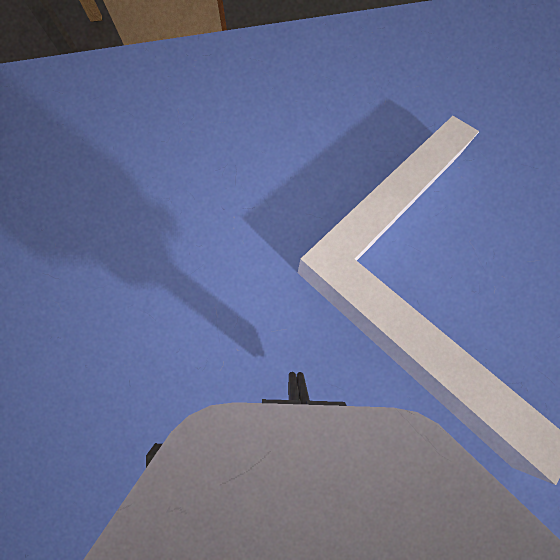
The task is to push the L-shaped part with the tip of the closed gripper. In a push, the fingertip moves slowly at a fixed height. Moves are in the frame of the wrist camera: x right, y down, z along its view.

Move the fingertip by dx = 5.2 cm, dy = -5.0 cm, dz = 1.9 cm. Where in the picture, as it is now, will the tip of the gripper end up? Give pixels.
[381, 285]

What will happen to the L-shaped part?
It slides along with almost no turn.
